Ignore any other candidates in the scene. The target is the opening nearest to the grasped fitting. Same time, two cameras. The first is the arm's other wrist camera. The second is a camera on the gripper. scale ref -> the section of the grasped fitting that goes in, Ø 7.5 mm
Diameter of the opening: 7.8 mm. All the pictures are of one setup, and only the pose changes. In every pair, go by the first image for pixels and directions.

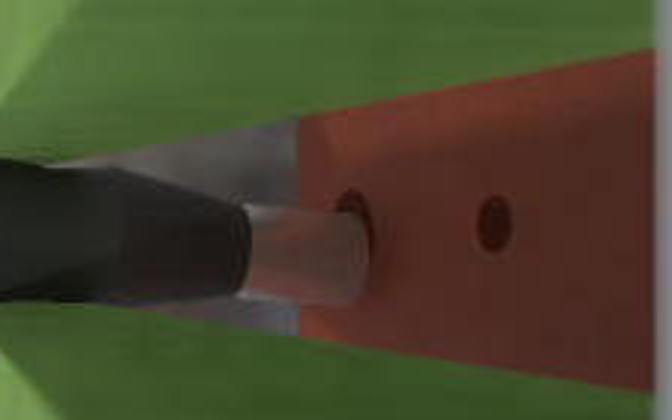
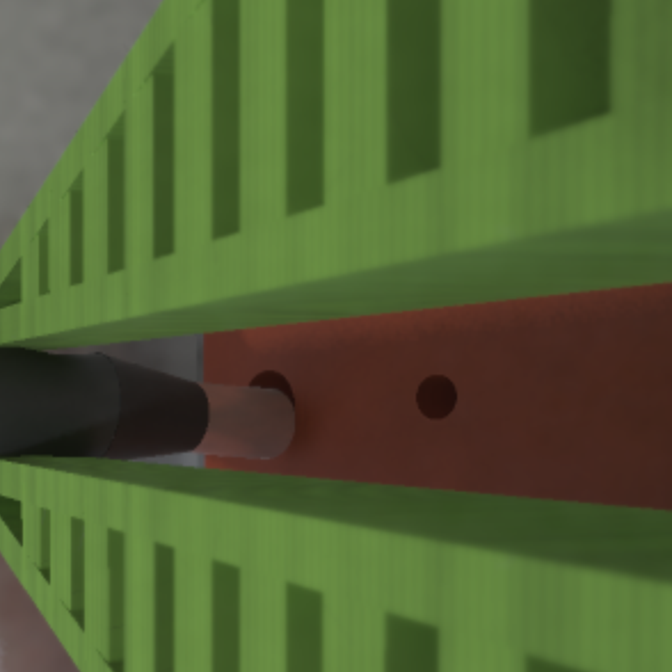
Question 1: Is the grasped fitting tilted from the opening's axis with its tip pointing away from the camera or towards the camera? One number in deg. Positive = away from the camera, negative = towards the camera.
-1
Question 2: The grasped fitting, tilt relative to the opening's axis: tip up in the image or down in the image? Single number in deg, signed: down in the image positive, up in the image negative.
4
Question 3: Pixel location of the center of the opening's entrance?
[350, 236]
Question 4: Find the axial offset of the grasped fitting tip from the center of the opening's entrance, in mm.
1

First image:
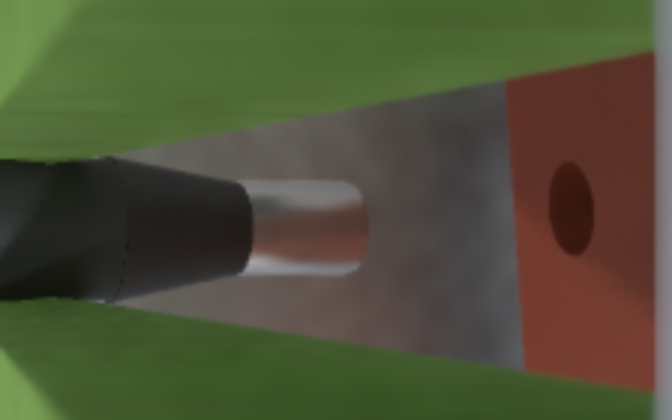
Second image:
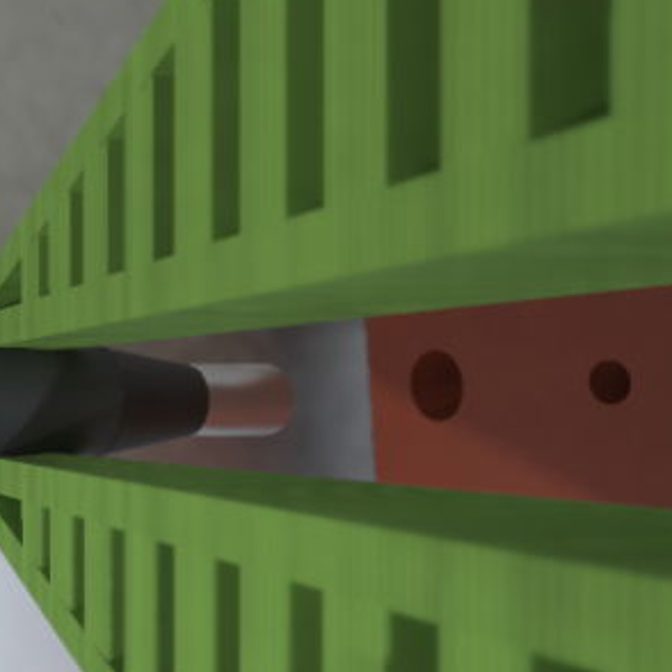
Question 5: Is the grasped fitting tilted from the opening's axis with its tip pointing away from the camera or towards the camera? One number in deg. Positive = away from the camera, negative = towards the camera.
10
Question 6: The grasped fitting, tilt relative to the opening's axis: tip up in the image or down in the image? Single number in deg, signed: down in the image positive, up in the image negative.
4
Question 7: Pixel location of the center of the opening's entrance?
[570, 209]
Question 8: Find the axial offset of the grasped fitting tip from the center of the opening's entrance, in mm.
19

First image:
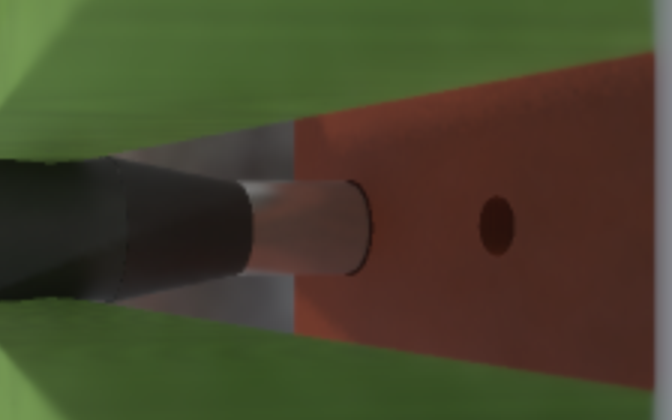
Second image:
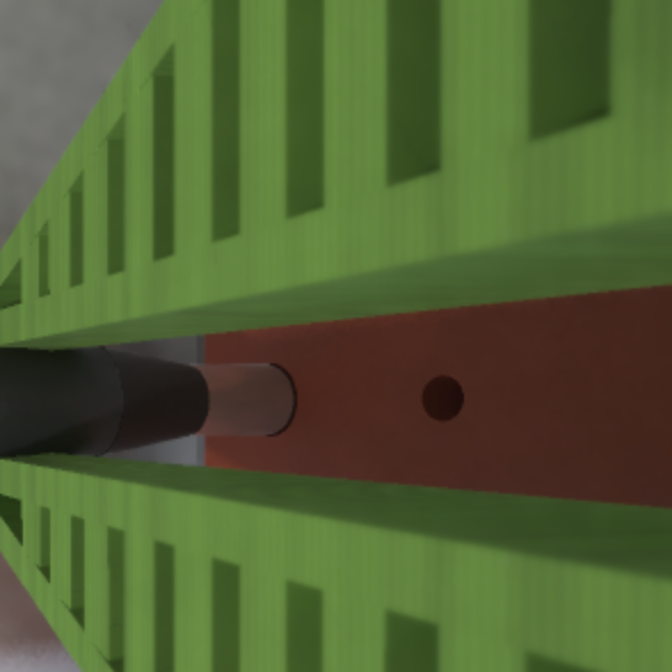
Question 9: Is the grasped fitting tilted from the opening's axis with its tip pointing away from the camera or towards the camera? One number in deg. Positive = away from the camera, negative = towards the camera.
0
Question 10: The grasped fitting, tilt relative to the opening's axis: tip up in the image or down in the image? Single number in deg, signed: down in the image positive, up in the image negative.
0
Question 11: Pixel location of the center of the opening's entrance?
[349, 227]
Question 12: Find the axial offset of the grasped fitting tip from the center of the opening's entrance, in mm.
0

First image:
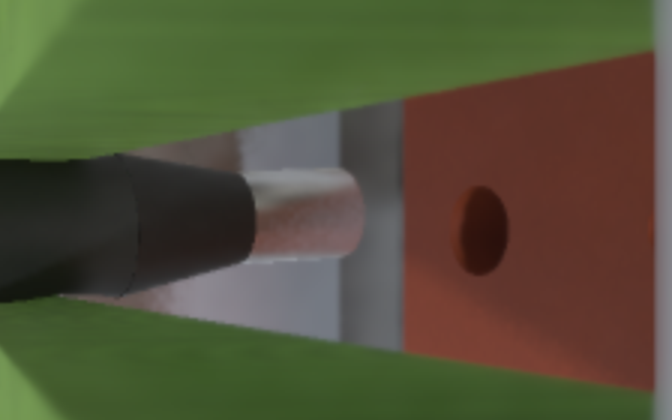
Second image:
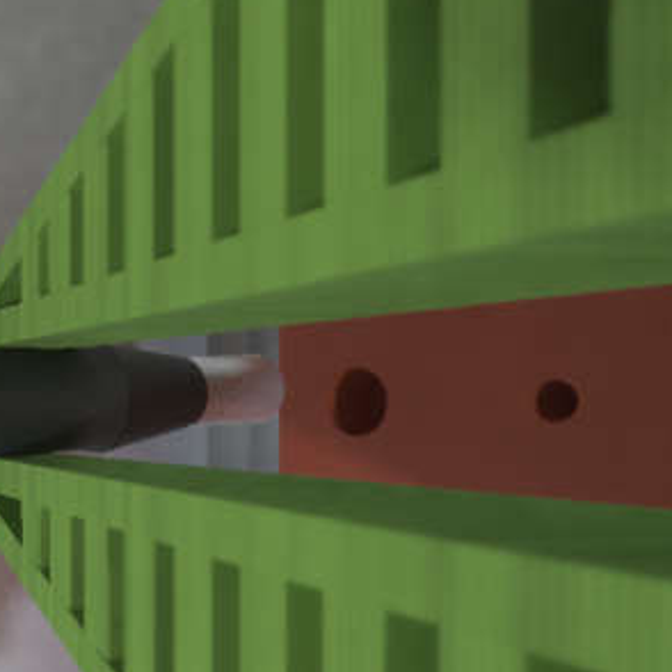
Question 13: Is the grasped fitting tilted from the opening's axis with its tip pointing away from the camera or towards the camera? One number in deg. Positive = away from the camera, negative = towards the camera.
0
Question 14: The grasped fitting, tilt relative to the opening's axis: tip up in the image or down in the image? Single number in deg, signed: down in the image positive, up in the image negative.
-3
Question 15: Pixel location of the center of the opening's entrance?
[478, 230]
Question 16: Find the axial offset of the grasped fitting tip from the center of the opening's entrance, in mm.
13

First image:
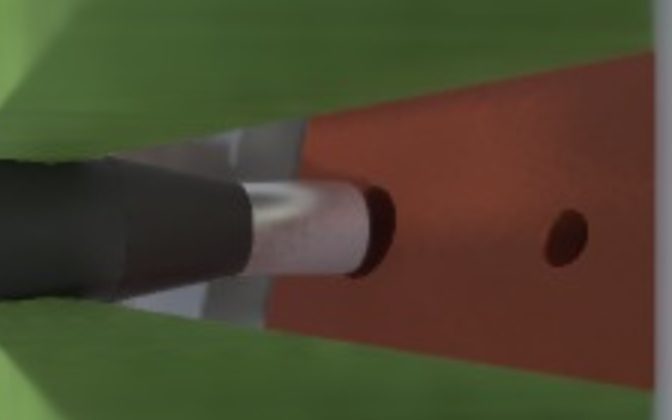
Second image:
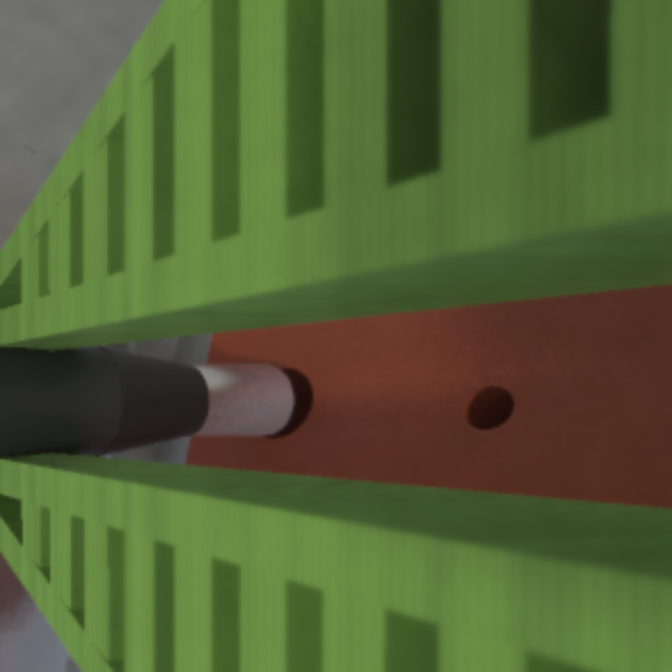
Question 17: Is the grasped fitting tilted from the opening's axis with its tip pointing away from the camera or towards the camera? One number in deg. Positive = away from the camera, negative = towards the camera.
-9
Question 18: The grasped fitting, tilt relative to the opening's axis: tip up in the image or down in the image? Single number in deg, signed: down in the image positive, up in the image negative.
-15
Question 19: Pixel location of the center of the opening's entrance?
[362, 232]
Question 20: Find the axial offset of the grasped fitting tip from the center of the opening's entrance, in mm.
1
